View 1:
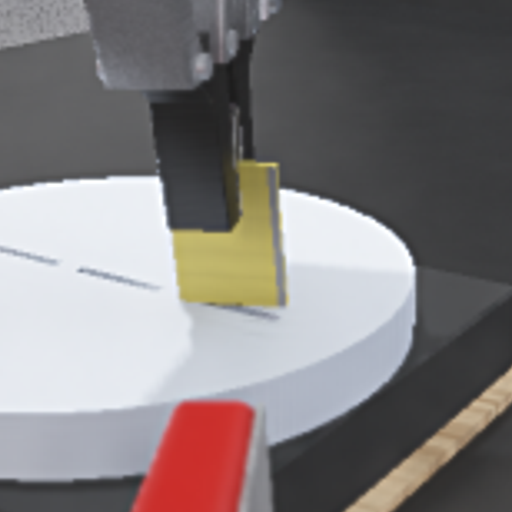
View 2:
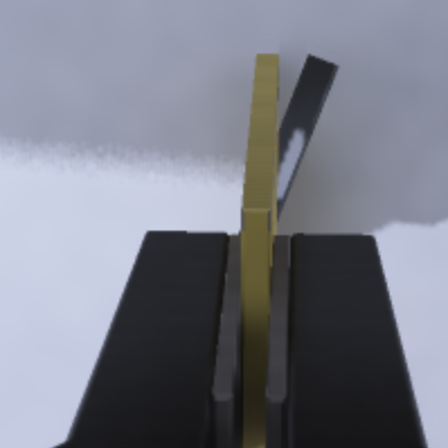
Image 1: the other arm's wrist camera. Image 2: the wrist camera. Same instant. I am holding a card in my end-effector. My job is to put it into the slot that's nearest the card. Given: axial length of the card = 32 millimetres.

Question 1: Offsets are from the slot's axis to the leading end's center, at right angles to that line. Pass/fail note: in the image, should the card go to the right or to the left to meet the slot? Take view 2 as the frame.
To the right
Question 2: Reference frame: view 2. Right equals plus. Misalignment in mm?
-1.2 mm
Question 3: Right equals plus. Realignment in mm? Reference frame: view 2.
1.2 mm
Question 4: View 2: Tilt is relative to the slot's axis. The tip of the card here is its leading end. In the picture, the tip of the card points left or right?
left
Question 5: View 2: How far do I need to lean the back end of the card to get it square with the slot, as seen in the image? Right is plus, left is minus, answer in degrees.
-7°
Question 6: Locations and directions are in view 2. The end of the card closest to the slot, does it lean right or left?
It leans left.
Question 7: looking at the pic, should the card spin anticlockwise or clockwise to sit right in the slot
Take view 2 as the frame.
clockwise
